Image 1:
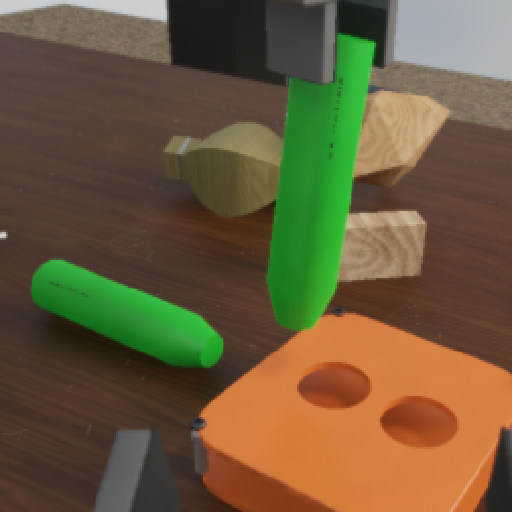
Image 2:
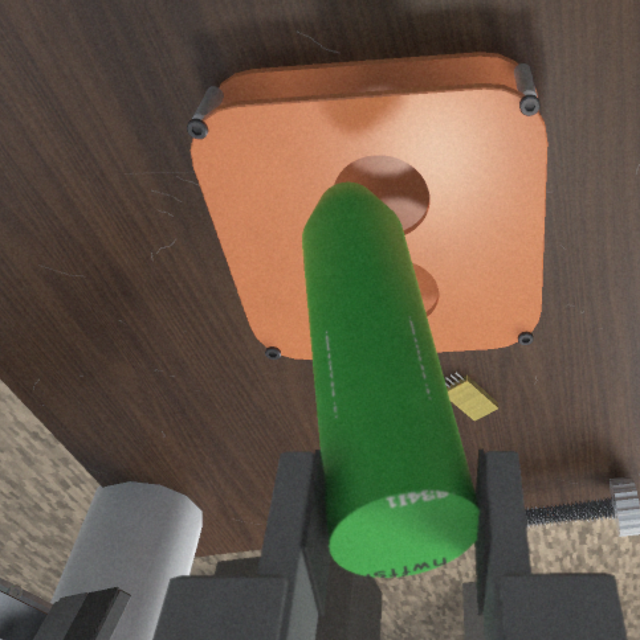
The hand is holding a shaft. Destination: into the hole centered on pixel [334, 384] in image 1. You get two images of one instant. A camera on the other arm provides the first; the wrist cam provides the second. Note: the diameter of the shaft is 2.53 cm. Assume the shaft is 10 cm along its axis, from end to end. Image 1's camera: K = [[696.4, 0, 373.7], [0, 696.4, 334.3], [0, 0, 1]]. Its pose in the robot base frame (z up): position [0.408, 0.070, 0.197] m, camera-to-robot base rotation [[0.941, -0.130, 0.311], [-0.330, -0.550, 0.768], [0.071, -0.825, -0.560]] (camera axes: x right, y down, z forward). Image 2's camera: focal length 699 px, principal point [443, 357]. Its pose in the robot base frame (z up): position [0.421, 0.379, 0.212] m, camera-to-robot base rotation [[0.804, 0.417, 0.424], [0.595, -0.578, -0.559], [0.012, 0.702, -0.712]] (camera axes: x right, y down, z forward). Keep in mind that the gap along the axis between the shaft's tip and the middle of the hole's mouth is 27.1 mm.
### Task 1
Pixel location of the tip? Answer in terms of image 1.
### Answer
[296, 321]

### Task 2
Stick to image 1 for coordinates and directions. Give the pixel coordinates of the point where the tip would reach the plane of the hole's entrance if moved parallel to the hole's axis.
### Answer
[295, 378]

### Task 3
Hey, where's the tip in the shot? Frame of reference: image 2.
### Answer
[347, 207]

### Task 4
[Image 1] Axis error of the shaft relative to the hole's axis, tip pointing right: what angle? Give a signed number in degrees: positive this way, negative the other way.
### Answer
-6

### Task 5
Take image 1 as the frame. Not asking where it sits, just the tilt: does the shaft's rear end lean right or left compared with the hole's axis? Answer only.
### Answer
right

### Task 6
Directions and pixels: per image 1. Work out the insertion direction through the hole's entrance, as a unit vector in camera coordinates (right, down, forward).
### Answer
[-0.07, 0.83, 0.56]

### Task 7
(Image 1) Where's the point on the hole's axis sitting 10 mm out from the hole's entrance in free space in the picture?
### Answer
[335, 364]

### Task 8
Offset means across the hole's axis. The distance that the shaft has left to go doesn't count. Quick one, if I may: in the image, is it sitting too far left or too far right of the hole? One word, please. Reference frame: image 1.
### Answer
left

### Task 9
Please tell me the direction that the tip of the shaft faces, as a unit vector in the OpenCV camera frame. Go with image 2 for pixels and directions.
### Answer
[-0.19, -0.69, 0.70]

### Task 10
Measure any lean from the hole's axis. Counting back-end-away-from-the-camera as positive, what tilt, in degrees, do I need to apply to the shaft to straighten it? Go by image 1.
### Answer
-8 degrees

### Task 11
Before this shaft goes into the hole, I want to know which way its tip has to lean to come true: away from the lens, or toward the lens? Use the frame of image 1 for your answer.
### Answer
Away from the lens

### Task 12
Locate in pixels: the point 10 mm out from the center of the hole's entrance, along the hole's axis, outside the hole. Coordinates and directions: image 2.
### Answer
[379, 217]

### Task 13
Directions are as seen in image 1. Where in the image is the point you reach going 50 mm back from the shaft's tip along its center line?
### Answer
[314, 191]

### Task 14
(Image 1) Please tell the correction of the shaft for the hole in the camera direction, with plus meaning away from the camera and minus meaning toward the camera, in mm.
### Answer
-3 mm

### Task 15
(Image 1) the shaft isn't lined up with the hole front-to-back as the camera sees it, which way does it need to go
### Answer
forward, toward the camera

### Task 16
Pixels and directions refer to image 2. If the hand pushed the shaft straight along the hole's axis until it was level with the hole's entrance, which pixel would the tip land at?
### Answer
[355, 156]

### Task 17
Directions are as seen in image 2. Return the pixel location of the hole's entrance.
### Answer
[381, 199]
